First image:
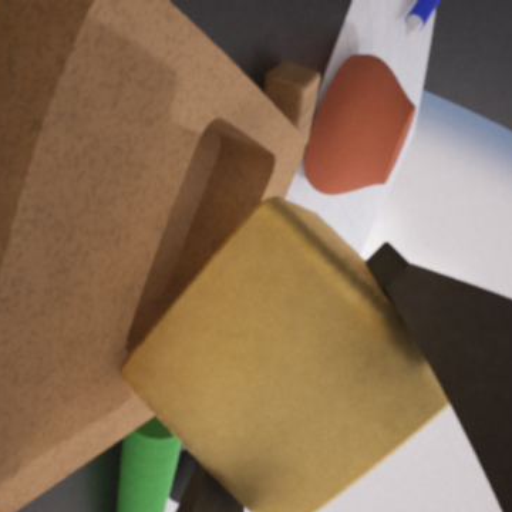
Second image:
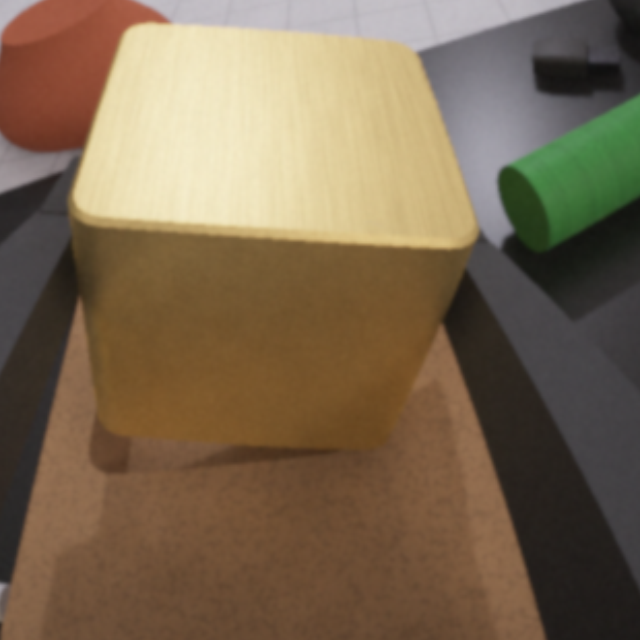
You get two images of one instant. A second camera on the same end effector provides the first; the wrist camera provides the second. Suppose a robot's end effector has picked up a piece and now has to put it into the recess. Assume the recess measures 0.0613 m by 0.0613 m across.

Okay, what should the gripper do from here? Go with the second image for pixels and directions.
Tilt the piece's back end 18° left and 8° away from the camera, pivoting on its leading end. Shift the piece 6.5 mm left and 6.4 mm away from the camera. Then guide it straight in.
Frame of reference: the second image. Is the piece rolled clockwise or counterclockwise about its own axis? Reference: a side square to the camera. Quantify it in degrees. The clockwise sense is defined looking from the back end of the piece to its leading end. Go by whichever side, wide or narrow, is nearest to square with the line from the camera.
counterclockwise, 5°
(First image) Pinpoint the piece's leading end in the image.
(226, 282)
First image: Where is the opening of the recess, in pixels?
(211, 240)
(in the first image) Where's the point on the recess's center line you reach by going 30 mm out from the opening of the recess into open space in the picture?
(308, 284)
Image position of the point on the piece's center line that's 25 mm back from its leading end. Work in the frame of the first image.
(291, 348)
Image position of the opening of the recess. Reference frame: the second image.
(225, 349)
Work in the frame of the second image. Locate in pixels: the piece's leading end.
(248, 330)
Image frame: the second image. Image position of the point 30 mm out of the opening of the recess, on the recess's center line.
(183, 260)
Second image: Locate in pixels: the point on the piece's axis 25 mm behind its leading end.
(259, 247)
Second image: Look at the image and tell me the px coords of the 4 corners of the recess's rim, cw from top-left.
(122, 275), (346, 233), (368, 447), (83, 475)
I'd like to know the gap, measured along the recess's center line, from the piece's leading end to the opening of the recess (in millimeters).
9.8 mm
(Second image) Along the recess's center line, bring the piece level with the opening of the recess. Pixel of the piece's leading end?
(260, 356)
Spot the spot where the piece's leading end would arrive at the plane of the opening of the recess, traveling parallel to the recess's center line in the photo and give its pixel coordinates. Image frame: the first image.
(195, 268)
